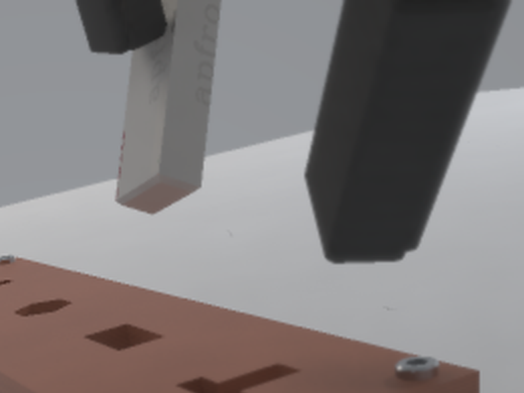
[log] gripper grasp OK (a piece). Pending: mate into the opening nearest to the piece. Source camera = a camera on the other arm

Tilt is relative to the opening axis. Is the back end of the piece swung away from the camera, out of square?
Yes

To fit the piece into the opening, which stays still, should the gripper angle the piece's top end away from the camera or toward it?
Angle the top end 29 degrees toward the camera.

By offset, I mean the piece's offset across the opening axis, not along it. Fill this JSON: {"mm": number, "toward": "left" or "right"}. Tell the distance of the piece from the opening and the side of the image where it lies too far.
{"mm": 9.6, "toward": "right"}

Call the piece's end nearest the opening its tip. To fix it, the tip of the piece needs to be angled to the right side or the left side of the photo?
It needs to be angled to the right side.

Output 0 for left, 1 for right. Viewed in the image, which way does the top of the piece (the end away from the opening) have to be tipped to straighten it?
0

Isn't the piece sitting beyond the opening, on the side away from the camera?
No

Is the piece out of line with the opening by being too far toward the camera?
Yes
